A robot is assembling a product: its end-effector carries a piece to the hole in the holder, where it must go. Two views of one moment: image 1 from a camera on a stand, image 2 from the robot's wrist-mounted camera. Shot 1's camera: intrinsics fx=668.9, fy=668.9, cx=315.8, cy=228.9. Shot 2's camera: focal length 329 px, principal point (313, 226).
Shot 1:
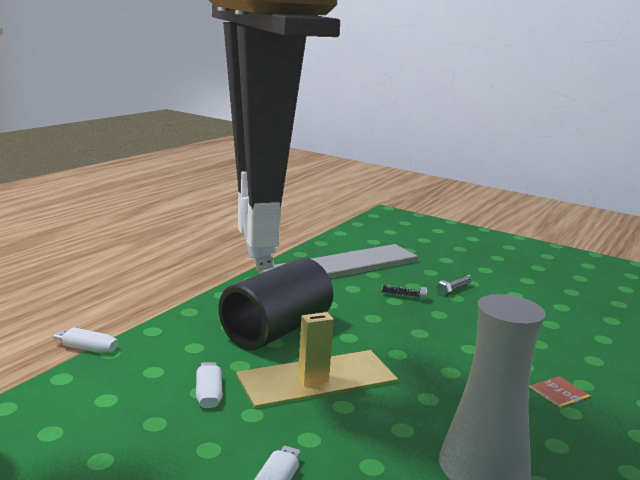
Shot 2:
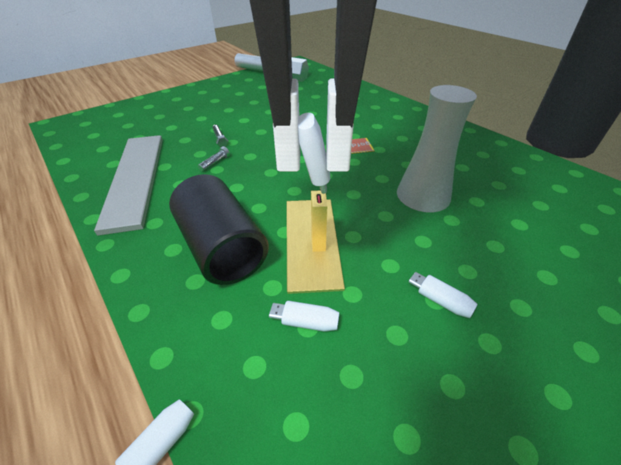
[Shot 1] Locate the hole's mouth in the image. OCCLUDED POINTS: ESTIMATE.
(317, 317)
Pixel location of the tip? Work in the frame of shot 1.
(266, 269)
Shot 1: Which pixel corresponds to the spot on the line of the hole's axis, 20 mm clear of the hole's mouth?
(320, 279)
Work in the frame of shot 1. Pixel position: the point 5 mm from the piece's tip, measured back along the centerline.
(263, 258)
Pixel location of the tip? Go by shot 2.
(323, 186)
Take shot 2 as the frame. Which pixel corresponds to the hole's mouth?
(319, 198)
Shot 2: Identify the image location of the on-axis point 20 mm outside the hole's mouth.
(319, 167)
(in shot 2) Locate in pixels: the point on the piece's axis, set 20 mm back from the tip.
(314, 151)
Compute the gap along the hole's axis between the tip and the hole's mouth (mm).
28
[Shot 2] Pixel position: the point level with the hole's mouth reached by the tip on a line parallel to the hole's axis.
(322, 233)
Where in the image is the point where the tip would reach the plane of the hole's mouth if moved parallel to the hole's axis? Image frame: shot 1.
(264, 324)
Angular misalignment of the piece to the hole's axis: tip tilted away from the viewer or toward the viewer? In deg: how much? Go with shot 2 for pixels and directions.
12 deg away
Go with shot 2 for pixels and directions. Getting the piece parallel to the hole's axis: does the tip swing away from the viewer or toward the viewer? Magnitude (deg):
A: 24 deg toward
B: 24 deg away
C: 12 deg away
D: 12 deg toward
D
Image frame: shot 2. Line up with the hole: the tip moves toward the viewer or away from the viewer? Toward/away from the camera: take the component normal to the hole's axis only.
Away
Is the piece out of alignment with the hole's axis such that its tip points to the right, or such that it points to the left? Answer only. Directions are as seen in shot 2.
Right
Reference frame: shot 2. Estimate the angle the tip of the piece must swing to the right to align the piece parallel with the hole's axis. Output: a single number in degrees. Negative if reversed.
-11
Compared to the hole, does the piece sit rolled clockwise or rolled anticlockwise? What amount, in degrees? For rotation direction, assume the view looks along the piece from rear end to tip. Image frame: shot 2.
4 deg clockwise
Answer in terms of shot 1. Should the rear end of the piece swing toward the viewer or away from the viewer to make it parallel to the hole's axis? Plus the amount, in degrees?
8 deg toward
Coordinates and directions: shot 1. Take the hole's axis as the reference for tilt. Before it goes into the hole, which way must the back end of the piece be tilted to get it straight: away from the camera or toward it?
The back end must be tilted 8° toward the camera.
